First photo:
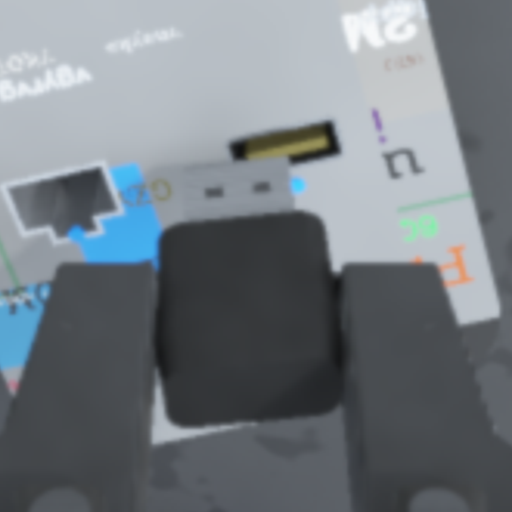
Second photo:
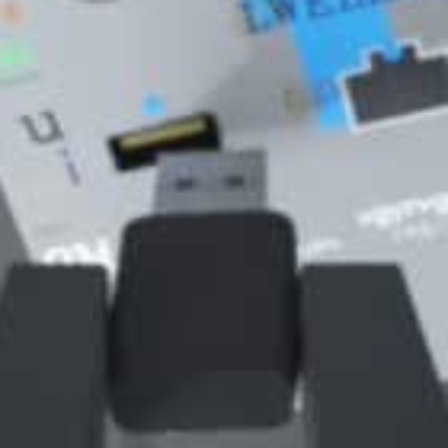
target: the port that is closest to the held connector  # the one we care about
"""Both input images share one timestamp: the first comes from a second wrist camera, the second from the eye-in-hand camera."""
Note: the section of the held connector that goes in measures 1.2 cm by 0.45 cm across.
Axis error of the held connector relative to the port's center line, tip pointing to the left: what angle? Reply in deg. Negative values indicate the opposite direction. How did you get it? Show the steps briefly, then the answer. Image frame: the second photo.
Tip at (213, 166)
30 mm back along its center line: (202, 373)
If it were straight, that would be at (215, 366)
The difference has a component of 12.8 px to the left
At about 11.04 px/mm, that's 12.8 / 11.04 = 1.2 mm
Its rear end leans asin(1.2 / 30) = 2° that way, so its tip points to the right
Answer: -2
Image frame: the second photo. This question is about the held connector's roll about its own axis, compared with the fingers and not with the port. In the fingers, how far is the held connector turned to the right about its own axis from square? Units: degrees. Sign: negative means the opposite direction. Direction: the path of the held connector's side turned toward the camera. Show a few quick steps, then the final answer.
Across its tip, its midline runs from (160, 169) to (267, 163)
Square in the fingers, that would run from (159, 164) to (267, 167)
So it's rolled about 5° to the left
Answer: -5
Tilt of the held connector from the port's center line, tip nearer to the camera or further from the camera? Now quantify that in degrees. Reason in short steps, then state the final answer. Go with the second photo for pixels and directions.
If it were straight, the held connector would be seen about 36° from end-on
It's seen about 38° from end-on
Its rear end leans 38 - 36 = 2° further from the camera, so its tip points nearer to the camera
Answer: 2 degrees nearer
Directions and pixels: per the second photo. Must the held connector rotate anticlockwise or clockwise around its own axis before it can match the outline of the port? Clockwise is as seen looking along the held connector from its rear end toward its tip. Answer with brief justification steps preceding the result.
Across its tip, its midline runs from (160, 169) to (267, 163)
Matched to the port, that would run from (161, 176) to (266, 156)
So it's rolled about 10° clockwise
Answer: anticlockwise
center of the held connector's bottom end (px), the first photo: (238, 176)
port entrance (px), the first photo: (285, 148)
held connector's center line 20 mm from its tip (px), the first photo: (245, 294)
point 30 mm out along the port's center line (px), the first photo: (295, 334)
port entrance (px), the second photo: (164, 143)
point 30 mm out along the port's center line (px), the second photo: (155, 332)
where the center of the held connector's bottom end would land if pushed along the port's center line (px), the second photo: (213, 141)
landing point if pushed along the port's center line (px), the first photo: (237, 151)
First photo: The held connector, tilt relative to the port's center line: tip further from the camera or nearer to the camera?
further
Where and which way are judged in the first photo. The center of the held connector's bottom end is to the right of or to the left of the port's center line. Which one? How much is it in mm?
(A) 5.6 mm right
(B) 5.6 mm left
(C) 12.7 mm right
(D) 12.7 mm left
B
